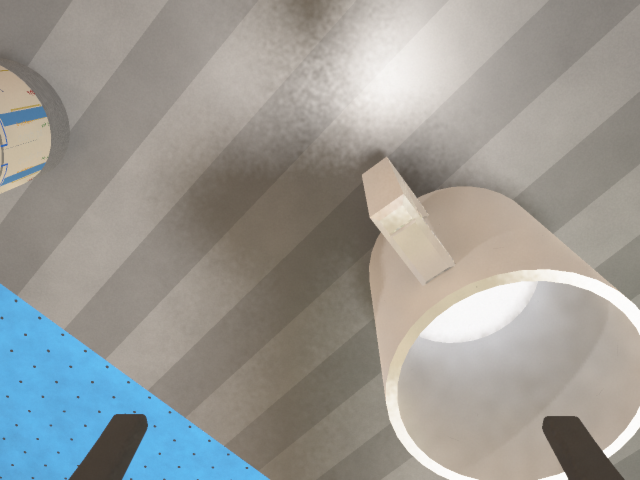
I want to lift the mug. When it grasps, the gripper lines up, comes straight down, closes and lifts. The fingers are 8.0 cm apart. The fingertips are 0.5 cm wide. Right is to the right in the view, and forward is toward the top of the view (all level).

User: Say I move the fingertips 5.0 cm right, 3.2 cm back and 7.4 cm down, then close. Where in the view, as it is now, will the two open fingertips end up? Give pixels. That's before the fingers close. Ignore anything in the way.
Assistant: (365, 349) and (587, 349)

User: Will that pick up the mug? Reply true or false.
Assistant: false

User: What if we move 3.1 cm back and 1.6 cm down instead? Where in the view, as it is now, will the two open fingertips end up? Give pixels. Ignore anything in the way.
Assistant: (185, 473) and (497, 476)
